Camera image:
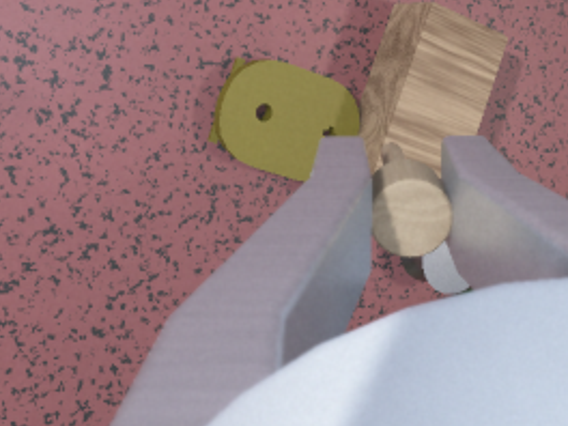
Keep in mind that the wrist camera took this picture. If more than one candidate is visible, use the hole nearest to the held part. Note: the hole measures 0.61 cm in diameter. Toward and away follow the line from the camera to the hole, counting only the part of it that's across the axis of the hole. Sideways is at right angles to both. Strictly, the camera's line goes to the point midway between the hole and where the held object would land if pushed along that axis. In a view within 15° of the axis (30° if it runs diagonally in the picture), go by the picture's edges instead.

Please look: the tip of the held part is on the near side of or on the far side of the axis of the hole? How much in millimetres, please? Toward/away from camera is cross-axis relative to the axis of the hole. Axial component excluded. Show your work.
Tip at (391, 152), hole at (264, 112)
Gap along the axis ≈ 84.4 mm
Pushed straight in, it lands at (273, 112)
Its miss has a component of 9.2 px to the far side
Scale that way ≈ 2.73 px/mm
Offset = 9.2 / 2.73 = 3.4 mm
=> far side, 3.4 mm

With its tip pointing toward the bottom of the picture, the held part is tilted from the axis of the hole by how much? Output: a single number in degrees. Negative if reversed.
-17

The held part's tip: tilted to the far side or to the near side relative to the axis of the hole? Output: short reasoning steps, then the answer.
Tip at (391, 152)
30 mm back along its center line: (406, 204)
If it were straight, that would be at (461, 176)
The difference has a component of 35.9 px to the near side
At about 4.16 px/mm, that's 35.9 / 4.16 = 8.6 mm
Its tail end leans asin(8.6 / 30) = 17° that way, so its tip points to the far side
=> far side

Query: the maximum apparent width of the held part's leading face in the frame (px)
22 px

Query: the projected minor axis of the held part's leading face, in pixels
21 px

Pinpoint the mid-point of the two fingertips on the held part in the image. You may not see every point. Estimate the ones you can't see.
(402, 183)

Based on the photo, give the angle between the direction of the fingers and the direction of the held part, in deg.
0°

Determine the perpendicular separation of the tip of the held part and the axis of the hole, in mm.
3.6 mm
